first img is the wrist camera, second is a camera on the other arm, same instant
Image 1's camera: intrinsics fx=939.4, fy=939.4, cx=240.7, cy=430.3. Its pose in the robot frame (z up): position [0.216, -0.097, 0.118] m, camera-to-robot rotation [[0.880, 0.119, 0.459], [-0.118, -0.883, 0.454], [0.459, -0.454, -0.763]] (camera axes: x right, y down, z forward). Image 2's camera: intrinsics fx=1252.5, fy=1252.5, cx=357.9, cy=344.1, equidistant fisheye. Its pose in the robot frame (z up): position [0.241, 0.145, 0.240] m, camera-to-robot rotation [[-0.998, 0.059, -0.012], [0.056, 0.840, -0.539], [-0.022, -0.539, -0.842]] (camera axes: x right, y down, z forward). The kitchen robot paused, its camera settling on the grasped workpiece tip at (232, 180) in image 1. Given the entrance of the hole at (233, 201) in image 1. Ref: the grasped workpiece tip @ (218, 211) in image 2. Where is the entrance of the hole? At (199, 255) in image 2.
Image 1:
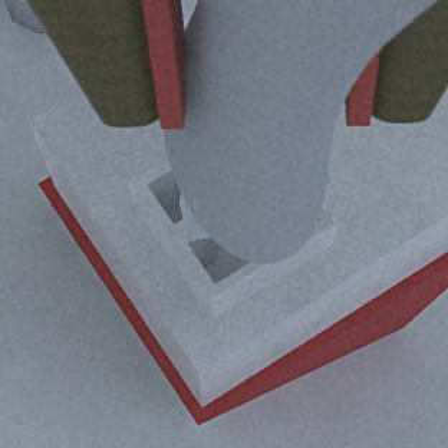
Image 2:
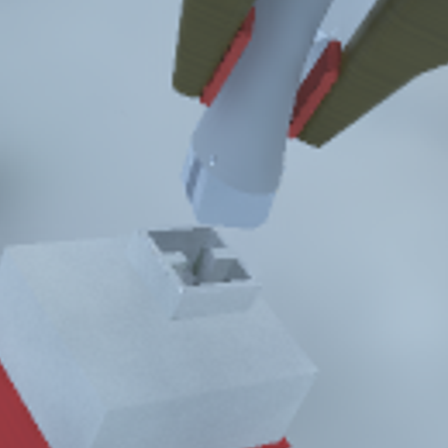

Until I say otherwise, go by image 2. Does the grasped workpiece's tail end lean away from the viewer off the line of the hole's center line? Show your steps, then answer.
If it were straight, the grasped workpiece would be seen about 58° from end-on
It's seen about 62° from end-on
Its tail end leans 62 - 58 = 4° away from the viewer, so its tip points toward the viewer
=> Yes

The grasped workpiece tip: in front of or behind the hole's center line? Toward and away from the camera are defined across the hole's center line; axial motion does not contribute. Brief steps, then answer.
Image 2: tip at (218, 211), hole at (199, 255)
Image 1: tip at (232, 180), hole at (233, 201)
Let g be the gap along the axis, d the offset away from image 2's camera, and s the offset to the right in image 2
s ≈ -0.3 mm
In image 2 it looks 9.9 mm out along the axis: 0.83 g + 0.56 d = 9.9
In image 1 it looks 2.6 mm out along the axis: 0.42 g - 0.89 d + 0.19 s = 2.6
Solving: g = 10.6 mm, d = 2.0 mm
=> Behind

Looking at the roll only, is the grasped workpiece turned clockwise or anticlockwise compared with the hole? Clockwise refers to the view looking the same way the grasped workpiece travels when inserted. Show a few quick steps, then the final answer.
Across its tip, its midline runs from (191, 207) to (245, 214)
Matched to the hole, that would run from (195, 213) to (241, 208)
So it's rolled about 20° clockwise
=> Clockwise

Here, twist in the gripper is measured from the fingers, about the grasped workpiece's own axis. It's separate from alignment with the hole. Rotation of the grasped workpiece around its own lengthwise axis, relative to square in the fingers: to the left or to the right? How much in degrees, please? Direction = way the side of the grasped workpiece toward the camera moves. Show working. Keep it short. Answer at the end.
Across its tip, its midline runs from (191, 207) to (245, 214)
Square in the fingers, that would run from (190, 204) to (246, 217)
So it's rolled about 13° to the right
=> 13° right

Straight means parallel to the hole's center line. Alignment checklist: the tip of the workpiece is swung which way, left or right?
right

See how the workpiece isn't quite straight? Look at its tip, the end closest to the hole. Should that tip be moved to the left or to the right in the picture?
Left

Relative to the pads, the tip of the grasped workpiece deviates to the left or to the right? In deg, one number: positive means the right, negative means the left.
+8
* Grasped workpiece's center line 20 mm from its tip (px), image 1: (253, 107)
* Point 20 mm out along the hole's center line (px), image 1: (234, 125)
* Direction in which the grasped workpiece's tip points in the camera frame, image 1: [-0.12, 0.11, 0.99]
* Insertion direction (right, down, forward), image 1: [-0.02, 0.20, 0.98]
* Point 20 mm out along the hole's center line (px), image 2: (234, 179)
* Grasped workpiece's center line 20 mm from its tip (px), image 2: (246, 125)
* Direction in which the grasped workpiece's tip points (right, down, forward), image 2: [-0.32, 0.79, 0.52]
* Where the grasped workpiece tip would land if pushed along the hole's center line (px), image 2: (200, 249)
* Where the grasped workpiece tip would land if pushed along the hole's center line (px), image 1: (231, 216)
